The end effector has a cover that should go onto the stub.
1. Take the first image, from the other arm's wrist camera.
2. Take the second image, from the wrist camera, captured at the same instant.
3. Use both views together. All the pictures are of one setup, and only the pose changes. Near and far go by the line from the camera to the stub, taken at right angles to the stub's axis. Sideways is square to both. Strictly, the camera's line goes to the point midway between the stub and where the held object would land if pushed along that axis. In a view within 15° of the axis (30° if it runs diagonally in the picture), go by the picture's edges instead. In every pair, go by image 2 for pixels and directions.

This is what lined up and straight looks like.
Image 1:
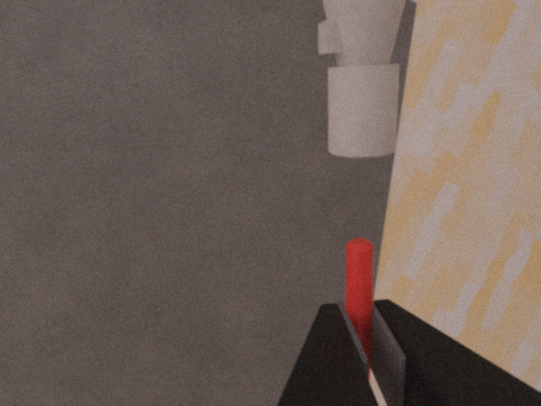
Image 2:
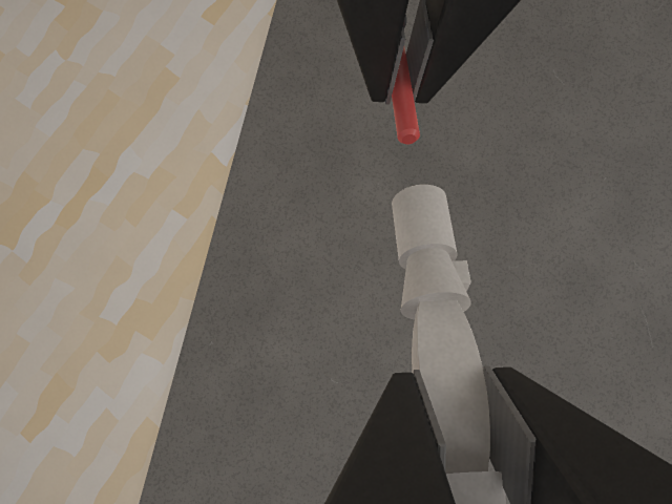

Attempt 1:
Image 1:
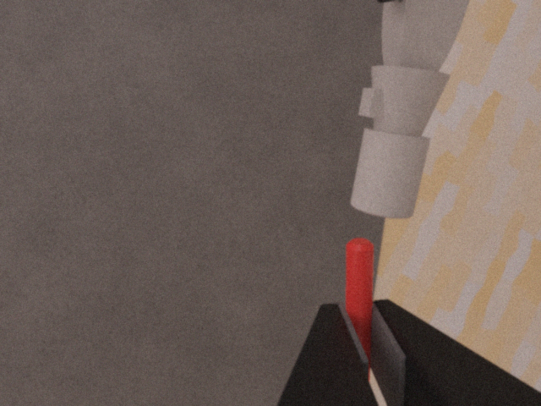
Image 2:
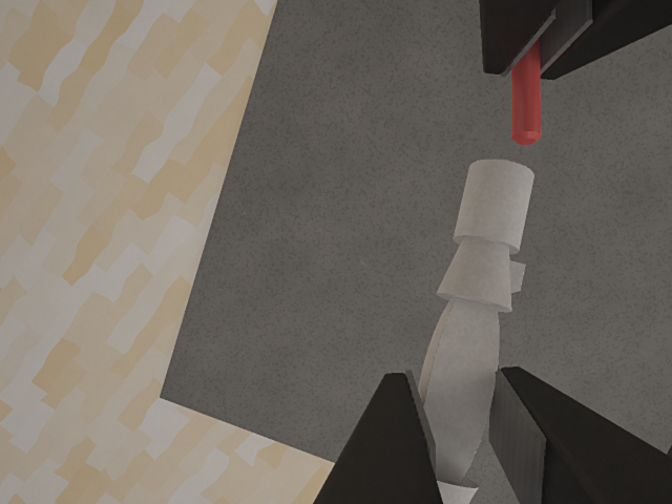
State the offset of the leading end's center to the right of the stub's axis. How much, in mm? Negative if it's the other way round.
-4.3
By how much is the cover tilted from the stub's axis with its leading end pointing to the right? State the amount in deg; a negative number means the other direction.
11
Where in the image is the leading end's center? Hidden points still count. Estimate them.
[501, 170]
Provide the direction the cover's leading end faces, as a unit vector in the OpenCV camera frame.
[0.25, -0.96, 0.15]

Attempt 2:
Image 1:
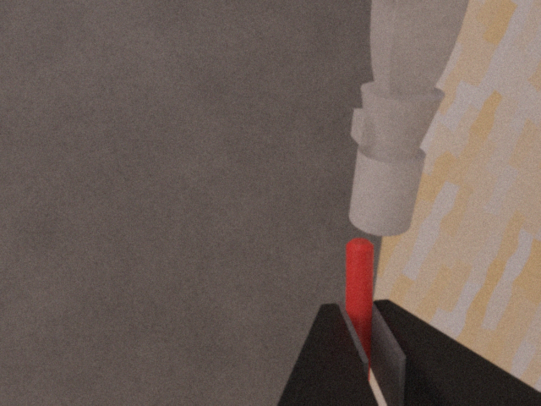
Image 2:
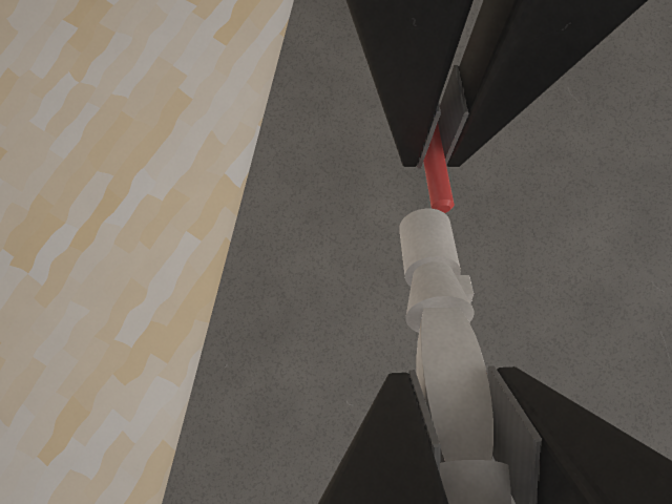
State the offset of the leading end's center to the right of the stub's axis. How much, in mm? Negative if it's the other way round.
-4.8
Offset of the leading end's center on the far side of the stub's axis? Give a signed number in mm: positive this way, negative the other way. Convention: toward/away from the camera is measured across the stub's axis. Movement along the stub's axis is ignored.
0.7
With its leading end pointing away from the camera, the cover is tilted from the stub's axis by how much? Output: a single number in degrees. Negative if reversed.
12
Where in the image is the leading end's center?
[424, 226]
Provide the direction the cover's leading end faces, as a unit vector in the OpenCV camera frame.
[0.00, -0.74, 0.67]

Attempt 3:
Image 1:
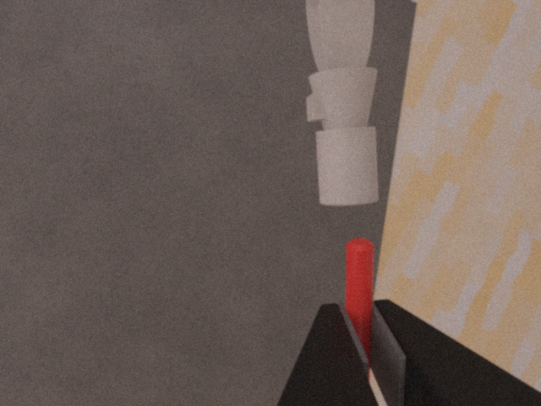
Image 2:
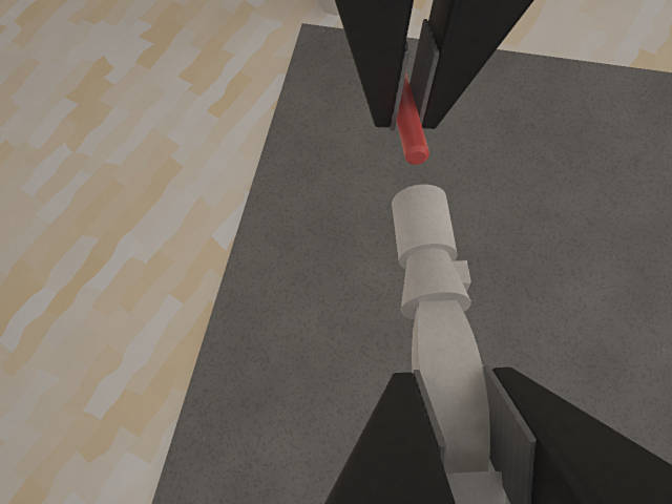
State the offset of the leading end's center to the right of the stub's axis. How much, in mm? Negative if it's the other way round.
-2.0
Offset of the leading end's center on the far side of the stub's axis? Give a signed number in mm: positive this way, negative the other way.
6.6
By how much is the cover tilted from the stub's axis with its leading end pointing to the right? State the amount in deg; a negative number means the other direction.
4
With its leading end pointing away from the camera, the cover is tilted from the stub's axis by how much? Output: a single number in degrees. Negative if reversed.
-11
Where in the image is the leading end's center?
[418, 200]
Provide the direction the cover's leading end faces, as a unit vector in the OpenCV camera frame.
[-0.05, -0.86, 0.50]

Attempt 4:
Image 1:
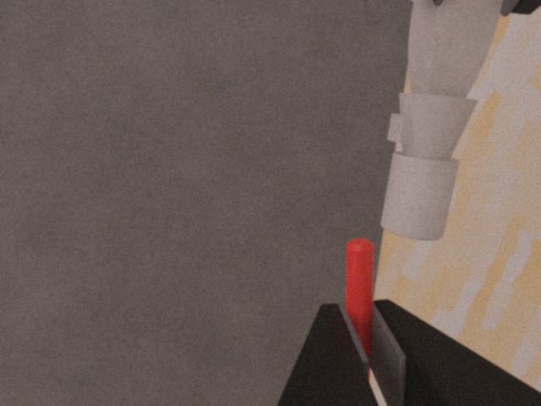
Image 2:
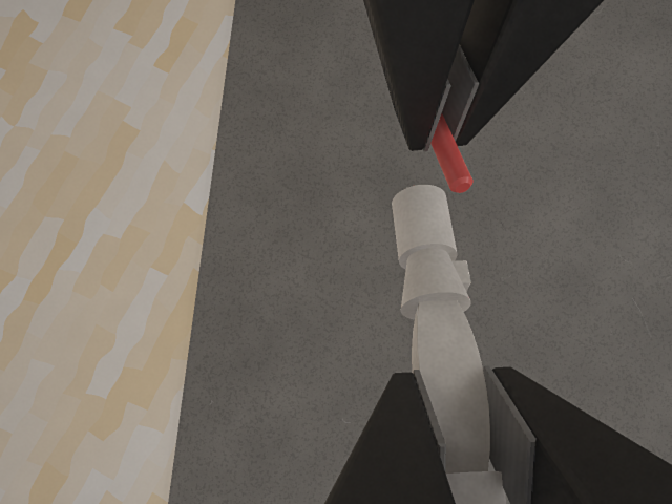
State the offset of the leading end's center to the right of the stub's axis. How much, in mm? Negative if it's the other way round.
-9.6
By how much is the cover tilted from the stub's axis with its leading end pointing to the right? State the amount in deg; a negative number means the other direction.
9
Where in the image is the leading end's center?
[418, 200]
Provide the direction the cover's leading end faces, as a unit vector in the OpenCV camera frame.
[-0.05, -0.86, 0.50]

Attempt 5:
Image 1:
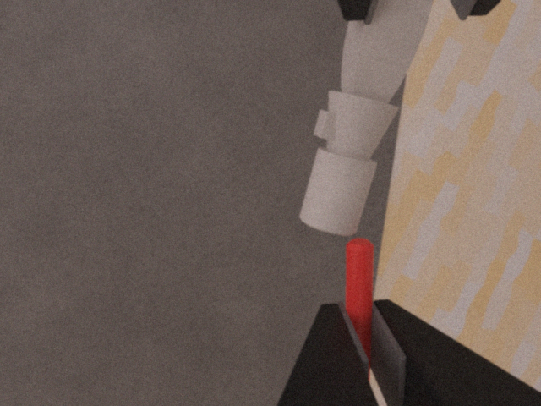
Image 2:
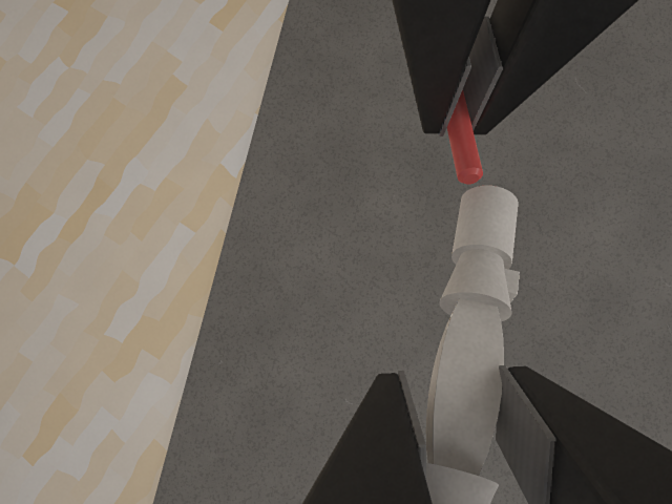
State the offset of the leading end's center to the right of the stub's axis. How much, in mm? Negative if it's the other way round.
2.5
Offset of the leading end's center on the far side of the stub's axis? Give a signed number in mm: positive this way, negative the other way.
7.0
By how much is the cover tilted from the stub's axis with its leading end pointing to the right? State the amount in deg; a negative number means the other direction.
16
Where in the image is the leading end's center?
[489, 201]
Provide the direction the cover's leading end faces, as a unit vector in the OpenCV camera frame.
[0.25, -0.85, 0.46]
